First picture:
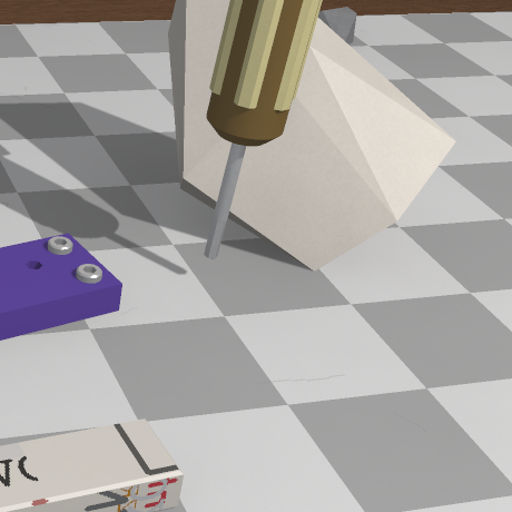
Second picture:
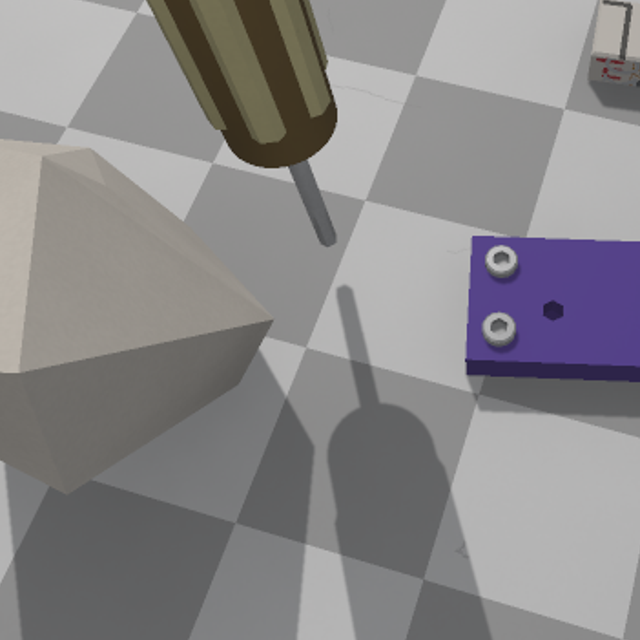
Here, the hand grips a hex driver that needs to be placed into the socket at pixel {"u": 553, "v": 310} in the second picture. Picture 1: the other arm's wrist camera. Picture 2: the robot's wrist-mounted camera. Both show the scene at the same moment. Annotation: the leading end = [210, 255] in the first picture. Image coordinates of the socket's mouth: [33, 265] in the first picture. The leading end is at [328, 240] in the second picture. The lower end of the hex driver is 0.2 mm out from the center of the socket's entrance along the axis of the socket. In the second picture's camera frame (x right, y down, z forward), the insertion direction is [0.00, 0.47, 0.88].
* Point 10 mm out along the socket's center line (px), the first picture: [37, 226]
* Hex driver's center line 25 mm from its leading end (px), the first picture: [235, 160]
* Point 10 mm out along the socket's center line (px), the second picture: [557, 284]
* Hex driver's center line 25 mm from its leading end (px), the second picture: [295, 157]
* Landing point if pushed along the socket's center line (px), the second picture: [329, 240]
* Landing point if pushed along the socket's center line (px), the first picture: [210, 256]

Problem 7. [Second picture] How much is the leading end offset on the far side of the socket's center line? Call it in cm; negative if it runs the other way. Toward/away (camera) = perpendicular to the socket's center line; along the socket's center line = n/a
1.77

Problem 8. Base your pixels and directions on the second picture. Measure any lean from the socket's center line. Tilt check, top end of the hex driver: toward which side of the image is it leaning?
Left

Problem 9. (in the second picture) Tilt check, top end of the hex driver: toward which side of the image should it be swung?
Right

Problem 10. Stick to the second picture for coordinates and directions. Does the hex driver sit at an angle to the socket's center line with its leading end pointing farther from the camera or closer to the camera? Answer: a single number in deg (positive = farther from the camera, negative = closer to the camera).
-2

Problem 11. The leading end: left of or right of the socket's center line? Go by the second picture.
Left

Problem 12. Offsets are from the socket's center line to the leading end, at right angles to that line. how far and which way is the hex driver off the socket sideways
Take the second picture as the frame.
38.5 mm left

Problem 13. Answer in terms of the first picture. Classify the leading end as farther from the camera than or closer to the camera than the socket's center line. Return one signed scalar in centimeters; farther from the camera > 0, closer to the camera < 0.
1.42

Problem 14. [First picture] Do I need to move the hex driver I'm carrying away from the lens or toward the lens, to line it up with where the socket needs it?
I need to move it toward the lens.
